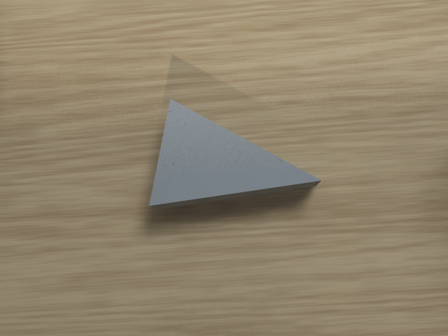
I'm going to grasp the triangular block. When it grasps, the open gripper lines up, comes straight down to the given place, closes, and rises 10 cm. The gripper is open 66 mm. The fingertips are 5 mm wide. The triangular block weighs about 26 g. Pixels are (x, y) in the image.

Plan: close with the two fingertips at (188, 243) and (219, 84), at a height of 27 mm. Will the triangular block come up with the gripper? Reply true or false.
false
